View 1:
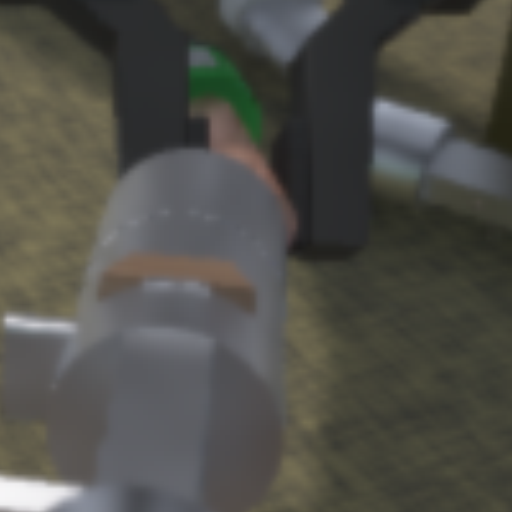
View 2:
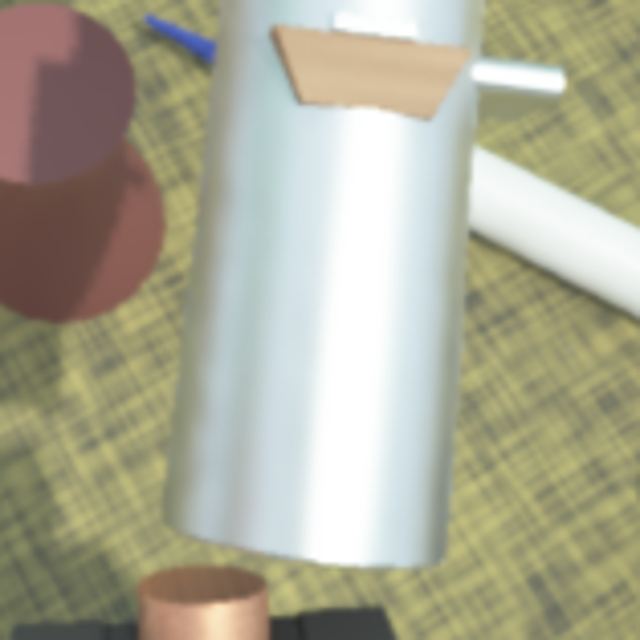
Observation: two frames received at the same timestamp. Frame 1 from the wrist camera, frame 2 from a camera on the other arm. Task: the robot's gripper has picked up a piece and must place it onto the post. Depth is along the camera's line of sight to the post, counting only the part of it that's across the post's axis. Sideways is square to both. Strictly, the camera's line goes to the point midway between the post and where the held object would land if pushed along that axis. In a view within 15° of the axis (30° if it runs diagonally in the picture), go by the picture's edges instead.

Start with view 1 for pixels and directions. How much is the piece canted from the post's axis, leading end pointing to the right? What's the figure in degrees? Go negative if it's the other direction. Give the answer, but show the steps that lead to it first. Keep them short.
Leading end at x=193, y=233
50 mm back along its center line: x=158, y=463
If it were straight, that would be at x=255, y=412
The difference has a component of 109.7 px to the left
At about 11.91 px/mm, that's 109.7 / 11.91 = 9.2 mm
Its rear end leans asin(9.2 / 50) = 11° that way, so its leading end points to the right
Answer: +11
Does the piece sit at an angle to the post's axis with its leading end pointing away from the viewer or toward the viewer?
Toward
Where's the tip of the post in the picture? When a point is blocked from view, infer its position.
x=255, y=225
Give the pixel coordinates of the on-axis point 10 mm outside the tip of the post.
x=268, y=251
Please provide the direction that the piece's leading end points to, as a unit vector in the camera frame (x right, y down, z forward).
[0.18, -0.31, 0.93]
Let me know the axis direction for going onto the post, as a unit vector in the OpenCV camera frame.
[0.02, -0.21, 0.98]
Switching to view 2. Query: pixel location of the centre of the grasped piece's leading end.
x=300, y=539
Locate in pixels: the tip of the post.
x=202, y=583
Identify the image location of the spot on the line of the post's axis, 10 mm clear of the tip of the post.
x=197, y=447
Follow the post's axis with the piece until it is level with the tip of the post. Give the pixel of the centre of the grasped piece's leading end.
x=302, y=577
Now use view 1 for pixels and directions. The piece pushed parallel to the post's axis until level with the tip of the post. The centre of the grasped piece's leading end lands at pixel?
x=191, y=226
